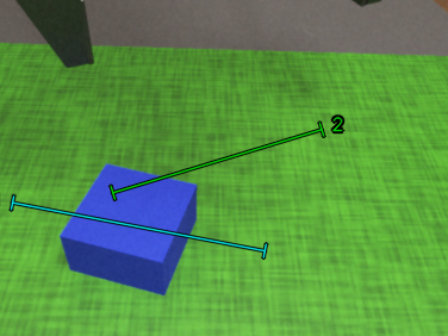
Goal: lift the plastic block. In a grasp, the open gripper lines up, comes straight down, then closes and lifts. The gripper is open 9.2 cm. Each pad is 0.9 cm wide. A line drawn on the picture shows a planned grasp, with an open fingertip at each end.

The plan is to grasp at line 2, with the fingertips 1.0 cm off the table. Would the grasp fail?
Yes.
